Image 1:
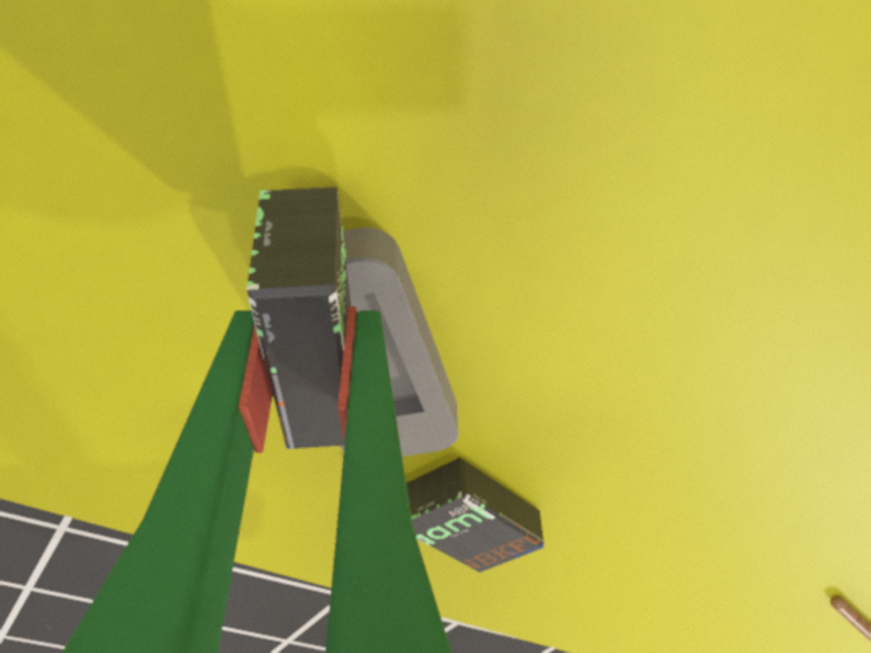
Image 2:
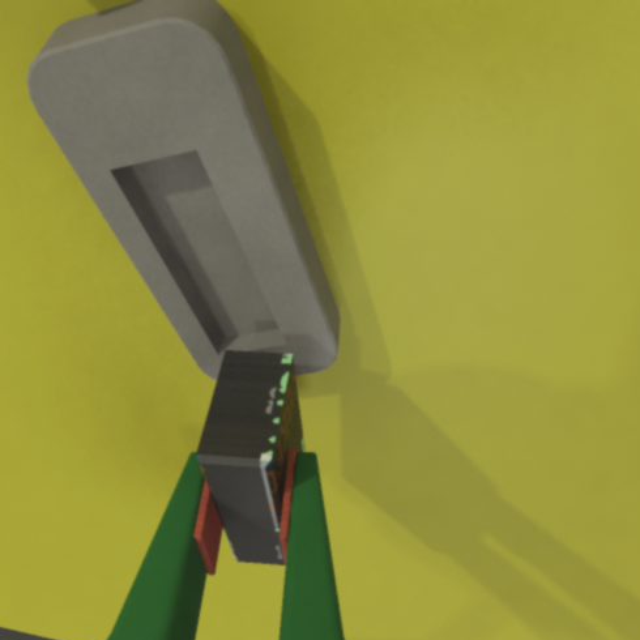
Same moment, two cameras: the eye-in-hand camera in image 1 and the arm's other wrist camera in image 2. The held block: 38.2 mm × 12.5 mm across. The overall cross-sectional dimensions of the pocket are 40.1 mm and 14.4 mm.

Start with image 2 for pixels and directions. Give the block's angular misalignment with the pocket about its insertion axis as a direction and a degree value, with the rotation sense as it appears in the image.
clockwise 14 deg

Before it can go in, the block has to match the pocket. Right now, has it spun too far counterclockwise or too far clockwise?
clockwise

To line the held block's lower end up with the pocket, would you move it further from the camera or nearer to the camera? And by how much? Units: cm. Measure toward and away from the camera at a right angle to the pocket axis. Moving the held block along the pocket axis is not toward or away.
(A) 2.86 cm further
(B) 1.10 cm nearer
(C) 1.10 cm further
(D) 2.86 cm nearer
D

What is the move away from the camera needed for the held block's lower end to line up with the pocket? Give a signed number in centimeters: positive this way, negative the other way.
-2.86

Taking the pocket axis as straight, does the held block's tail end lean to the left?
Yes

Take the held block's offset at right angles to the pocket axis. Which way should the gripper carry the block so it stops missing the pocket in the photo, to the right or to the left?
It should carry it to the left.

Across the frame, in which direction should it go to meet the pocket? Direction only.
left

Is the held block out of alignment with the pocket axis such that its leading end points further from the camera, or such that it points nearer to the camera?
Nearer

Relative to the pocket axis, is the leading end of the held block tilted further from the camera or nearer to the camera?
Nearer
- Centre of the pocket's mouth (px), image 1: (369, 363)
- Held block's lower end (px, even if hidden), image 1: (313, 272)
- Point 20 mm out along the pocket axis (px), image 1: (365, 439)
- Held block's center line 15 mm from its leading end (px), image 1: (310, 332)
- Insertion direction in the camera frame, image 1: [-0.02, -0.73, 0.68]
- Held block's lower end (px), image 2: (272, 413)
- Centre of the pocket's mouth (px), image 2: (209, 268)
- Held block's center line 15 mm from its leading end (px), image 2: (259, 473)
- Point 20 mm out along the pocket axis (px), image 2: (187, 350)
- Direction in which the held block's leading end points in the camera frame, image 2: [0.09, -0.82, 0.56]
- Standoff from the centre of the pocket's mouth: 0.57 cm
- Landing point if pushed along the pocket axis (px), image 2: (275, 393)
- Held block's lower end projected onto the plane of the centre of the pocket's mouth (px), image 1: (315, 251)

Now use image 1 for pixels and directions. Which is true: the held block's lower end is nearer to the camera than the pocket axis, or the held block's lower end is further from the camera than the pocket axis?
Nearer

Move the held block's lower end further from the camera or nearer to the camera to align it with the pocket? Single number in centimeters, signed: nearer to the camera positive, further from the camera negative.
-3.06

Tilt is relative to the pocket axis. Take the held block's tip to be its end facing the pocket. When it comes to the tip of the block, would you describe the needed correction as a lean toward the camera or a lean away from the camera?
Toward

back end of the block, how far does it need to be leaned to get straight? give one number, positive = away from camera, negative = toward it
+2°
